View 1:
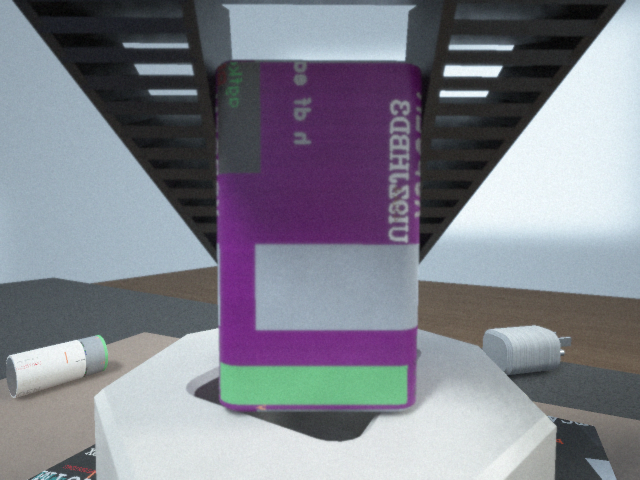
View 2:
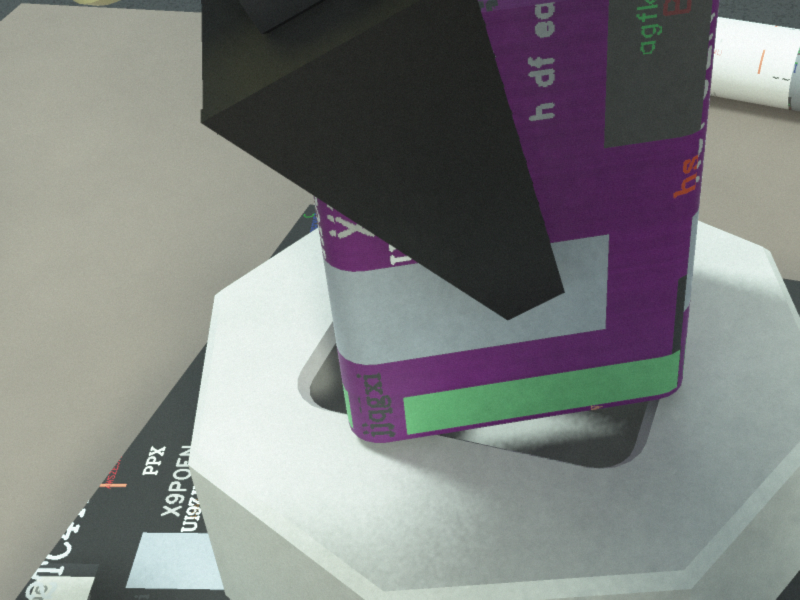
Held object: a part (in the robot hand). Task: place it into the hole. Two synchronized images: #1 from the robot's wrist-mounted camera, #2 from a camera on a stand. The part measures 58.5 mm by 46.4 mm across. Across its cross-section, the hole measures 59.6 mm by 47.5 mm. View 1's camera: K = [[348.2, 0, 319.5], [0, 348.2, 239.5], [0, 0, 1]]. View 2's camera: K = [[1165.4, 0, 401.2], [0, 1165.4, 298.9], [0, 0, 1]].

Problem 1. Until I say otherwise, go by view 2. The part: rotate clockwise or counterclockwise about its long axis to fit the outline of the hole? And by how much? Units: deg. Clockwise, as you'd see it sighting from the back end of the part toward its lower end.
Clockwise, 29.1°

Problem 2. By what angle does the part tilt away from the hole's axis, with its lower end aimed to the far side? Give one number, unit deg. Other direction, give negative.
0.0

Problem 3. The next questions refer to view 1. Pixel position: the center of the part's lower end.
(317,361)

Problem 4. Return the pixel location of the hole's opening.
(317,365)

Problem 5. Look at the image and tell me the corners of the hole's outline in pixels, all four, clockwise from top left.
(183,387), (302,328), (419,348), (348,442)

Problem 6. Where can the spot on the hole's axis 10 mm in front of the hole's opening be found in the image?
(317,332)

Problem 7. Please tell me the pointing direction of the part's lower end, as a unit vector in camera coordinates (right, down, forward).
[0.00, 1.00, 0.05]

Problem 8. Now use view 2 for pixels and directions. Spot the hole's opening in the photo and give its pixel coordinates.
(495,341)

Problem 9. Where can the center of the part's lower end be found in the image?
(496,336)

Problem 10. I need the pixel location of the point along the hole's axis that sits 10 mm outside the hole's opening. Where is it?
(493,299)

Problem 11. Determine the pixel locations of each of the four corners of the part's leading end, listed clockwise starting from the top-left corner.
(333,286), (612,244), (684,395), (358,447)

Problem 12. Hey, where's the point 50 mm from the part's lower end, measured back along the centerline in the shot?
(486,98)

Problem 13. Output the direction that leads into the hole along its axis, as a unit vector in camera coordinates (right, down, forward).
[0.08, 0.77, 0.63]

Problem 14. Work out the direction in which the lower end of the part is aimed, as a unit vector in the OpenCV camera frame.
[0.08, 0.77, 0.63]

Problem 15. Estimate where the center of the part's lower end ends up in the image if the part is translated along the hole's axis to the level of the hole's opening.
(496,341)

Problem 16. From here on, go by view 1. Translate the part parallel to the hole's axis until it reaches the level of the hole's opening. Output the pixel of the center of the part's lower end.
(317,364)
